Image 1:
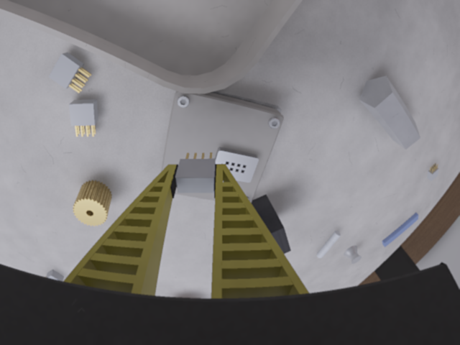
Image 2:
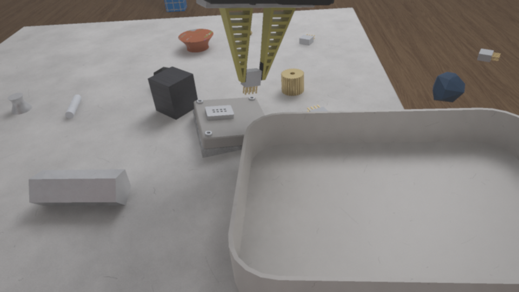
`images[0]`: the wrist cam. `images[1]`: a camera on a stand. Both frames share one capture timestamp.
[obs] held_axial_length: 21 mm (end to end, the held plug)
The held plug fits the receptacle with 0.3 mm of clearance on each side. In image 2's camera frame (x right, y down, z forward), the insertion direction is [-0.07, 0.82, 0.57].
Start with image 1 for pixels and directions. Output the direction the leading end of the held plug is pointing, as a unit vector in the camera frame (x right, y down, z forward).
[-0.02, -0.59, 0.81]

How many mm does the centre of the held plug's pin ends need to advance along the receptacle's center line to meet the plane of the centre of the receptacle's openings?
23.7 mm

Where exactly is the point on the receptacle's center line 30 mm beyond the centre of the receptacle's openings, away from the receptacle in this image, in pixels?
(242, 198)

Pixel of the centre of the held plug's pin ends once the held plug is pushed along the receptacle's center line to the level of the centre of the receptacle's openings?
(200, 136)

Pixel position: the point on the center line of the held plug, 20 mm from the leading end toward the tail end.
(195, 184)

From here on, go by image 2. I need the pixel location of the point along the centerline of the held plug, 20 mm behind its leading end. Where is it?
(251, 70)

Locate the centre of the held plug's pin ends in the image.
(249, 93)

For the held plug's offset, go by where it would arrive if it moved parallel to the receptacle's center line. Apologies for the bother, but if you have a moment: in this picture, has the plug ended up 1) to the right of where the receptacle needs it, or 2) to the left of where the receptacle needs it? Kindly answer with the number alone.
1

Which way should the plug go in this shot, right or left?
It should go left.

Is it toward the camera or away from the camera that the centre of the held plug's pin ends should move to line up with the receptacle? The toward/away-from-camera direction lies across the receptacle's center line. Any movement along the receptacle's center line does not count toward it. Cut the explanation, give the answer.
away

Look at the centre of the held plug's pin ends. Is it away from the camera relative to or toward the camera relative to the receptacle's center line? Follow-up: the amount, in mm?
toward, 9.1 mm

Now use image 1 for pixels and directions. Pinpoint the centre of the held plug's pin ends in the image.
(199, 156)

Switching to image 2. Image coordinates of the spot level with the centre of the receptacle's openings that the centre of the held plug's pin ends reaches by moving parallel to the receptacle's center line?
(248, 116)

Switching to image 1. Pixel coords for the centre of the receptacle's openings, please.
(235, 167)

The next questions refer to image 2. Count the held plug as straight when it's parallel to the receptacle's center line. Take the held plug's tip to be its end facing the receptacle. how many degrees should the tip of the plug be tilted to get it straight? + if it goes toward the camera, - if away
-6°

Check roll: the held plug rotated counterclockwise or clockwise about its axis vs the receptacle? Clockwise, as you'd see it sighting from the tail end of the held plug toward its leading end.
counterclockwise

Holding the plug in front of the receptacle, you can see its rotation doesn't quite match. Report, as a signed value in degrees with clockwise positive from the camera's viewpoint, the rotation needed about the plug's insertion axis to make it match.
+15 degrees

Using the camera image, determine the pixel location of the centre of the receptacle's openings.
(219, 110)

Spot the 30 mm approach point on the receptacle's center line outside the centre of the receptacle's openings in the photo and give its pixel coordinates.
(219, 80)

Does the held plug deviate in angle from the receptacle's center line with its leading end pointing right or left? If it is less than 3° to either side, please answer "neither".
neither

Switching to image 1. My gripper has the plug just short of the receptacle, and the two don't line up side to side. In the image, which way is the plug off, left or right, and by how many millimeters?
Left, 17.4 mm

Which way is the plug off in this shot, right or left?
It's off to the left.

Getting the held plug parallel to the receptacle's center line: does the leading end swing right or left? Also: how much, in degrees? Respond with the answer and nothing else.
left, 5°

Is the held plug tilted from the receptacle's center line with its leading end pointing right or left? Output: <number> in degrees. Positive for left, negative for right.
-5
